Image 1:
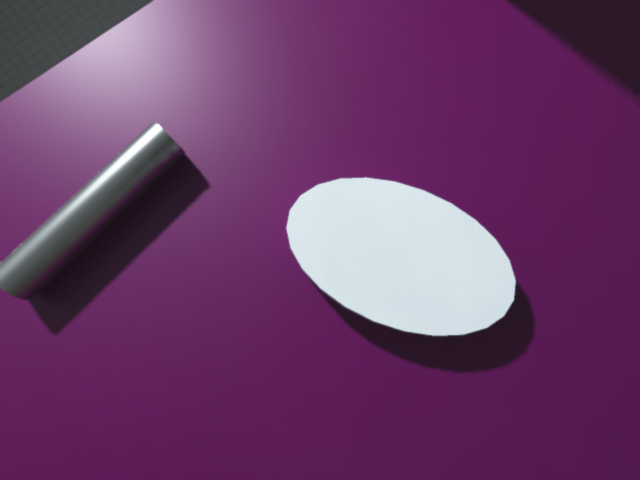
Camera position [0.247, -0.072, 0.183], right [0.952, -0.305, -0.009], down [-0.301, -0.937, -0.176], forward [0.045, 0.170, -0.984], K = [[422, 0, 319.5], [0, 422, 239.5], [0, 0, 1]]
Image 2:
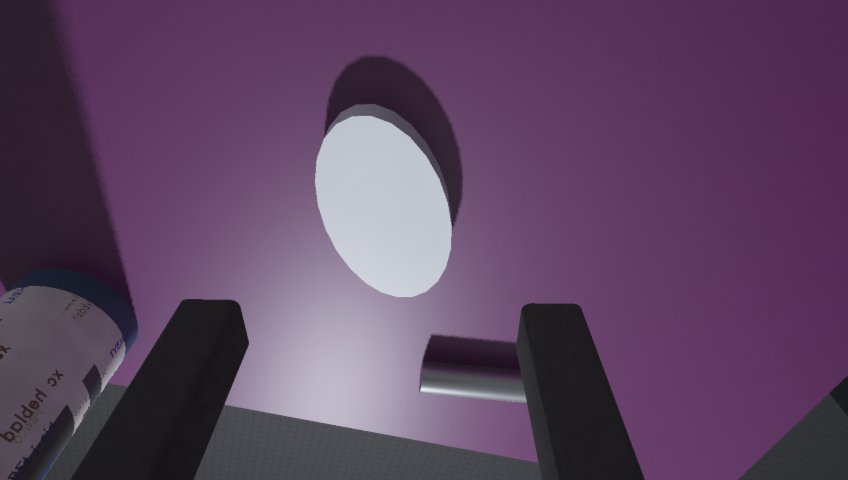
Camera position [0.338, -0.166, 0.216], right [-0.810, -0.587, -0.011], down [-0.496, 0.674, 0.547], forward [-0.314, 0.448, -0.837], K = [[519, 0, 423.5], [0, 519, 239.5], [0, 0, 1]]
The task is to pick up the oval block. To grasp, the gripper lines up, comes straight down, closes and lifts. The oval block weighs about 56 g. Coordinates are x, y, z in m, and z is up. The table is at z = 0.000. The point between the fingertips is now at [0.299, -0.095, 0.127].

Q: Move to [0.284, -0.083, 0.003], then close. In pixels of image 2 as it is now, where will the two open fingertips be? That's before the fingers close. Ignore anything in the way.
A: [348, 165] and [486, 166]

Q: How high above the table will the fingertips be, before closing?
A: 0.003 m

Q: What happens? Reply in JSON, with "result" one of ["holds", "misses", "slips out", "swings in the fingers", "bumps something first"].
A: {"result": "bumps something first"}
